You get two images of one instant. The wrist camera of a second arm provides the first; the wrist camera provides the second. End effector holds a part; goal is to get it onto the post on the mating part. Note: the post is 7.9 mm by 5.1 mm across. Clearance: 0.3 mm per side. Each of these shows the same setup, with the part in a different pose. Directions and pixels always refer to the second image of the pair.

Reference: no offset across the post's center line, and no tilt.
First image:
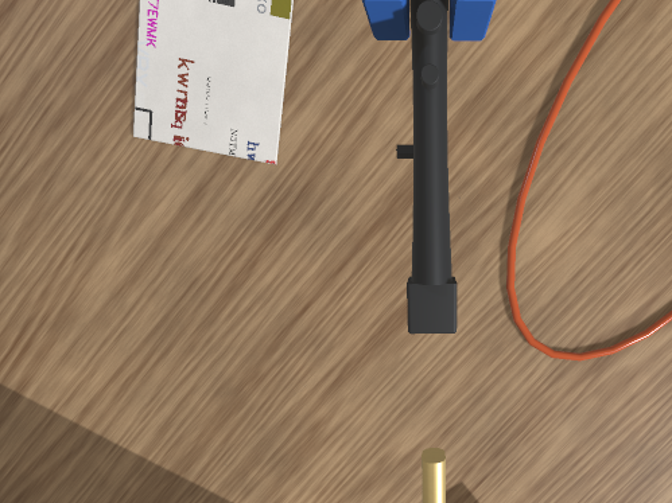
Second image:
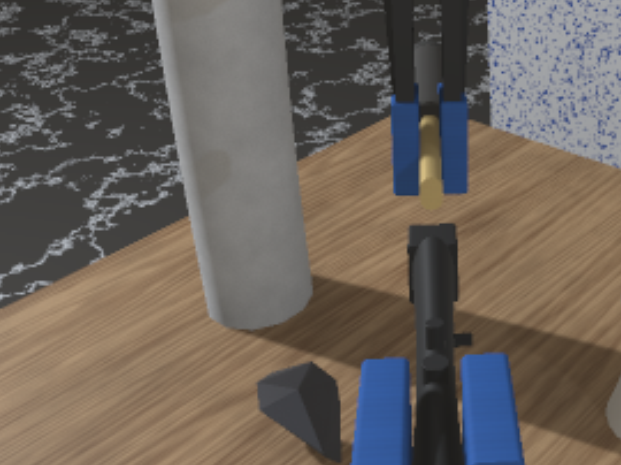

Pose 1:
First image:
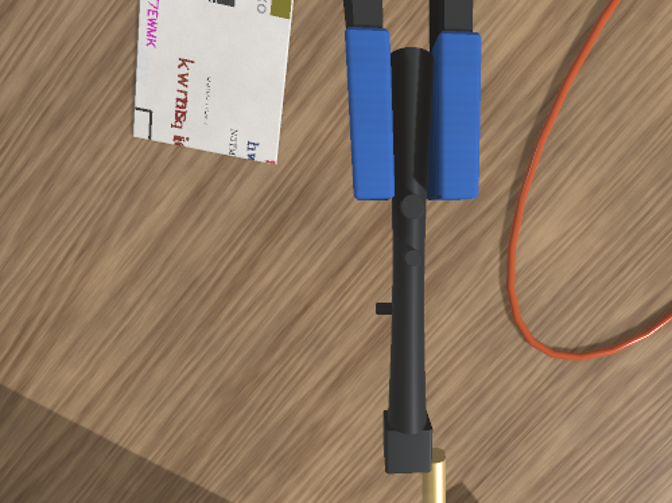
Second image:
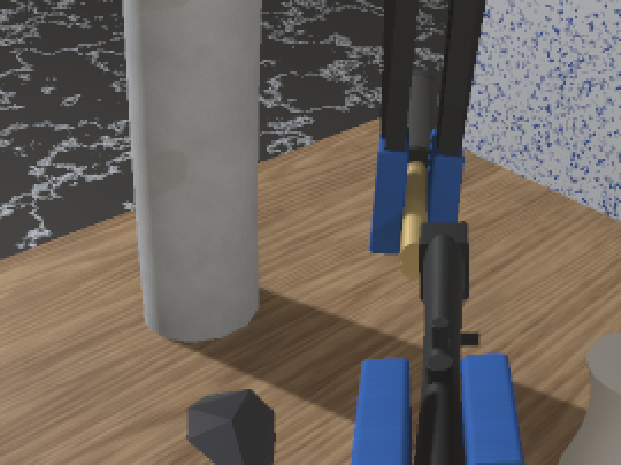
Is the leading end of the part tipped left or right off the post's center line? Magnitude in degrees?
2° right

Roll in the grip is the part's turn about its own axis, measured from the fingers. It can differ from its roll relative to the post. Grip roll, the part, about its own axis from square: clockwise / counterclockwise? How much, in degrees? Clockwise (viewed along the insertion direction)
0°

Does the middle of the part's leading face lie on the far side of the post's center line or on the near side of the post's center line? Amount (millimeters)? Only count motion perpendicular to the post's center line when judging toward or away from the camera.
2.6 mm to the near side

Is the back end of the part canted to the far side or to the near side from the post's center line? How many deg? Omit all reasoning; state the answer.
1° to the far side

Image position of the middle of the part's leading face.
[444, 249]

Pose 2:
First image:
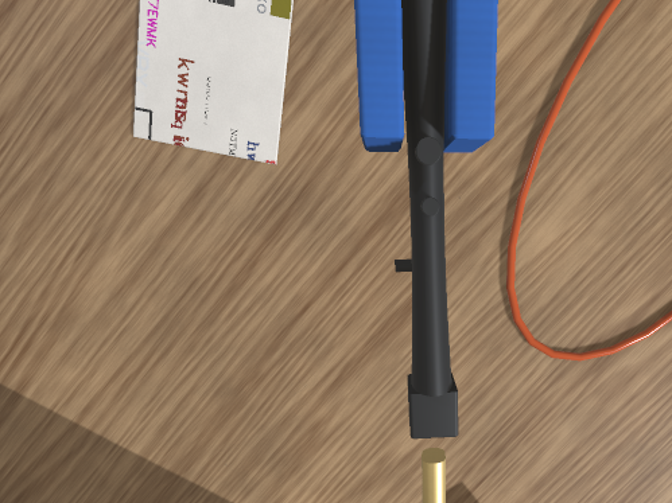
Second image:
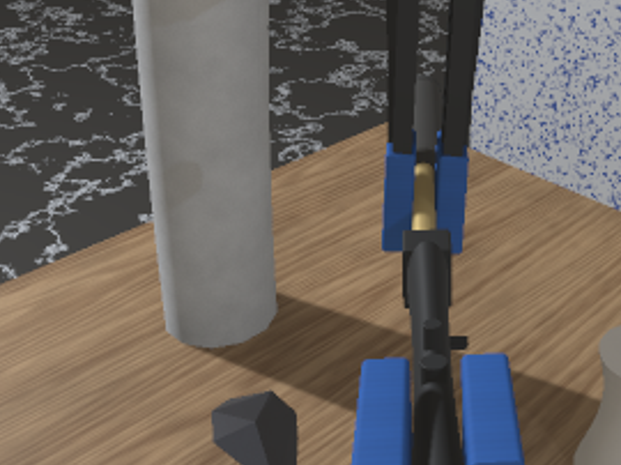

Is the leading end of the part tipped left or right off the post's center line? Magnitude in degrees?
1° left

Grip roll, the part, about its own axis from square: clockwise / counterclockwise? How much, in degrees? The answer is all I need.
1° clockwise

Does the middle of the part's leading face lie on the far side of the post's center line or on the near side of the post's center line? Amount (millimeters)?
4.6 mm to the near side

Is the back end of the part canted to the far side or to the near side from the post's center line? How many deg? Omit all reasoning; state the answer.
1° to the near side

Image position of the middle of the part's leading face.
[426, 257]

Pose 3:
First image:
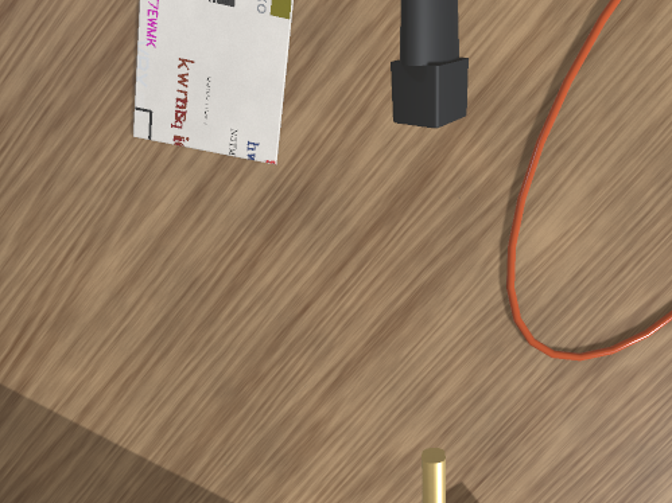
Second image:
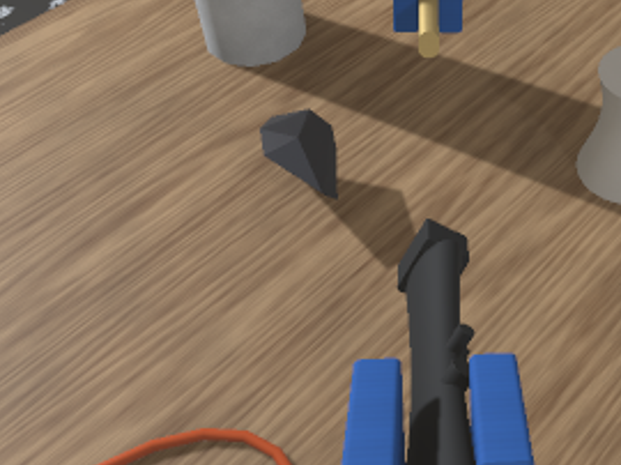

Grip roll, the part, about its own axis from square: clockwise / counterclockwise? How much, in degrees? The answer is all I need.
30° clockwise

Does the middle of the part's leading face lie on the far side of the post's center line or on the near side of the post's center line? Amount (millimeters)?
4.3 mm to the far side

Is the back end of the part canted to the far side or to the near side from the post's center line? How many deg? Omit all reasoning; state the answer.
20° to the near side

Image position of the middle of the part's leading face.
[432, 251]

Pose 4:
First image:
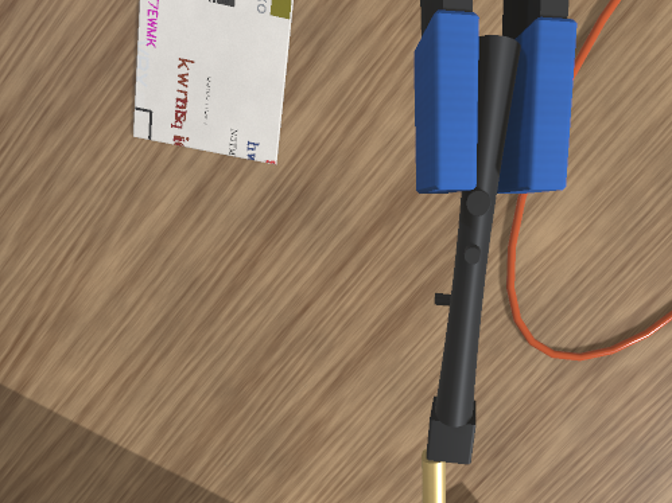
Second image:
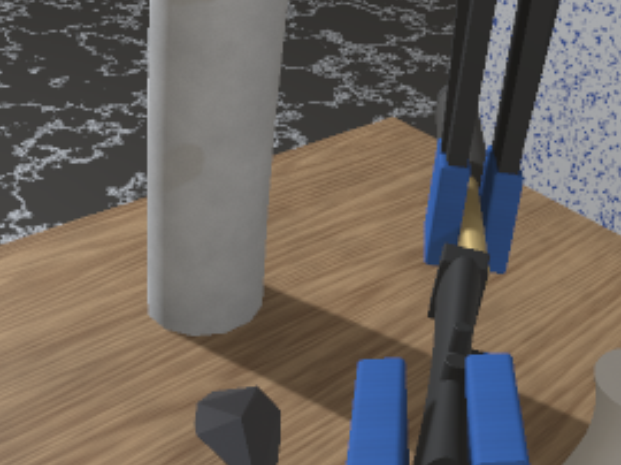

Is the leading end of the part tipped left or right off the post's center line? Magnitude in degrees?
4° right

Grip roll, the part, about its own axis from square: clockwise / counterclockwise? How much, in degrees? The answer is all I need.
14° clockwise

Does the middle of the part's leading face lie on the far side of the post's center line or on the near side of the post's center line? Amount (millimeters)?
1.7 mm to the near side

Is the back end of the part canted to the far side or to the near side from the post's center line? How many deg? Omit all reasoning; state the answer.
6° to the near side

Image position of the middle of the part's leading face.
[460, 275]
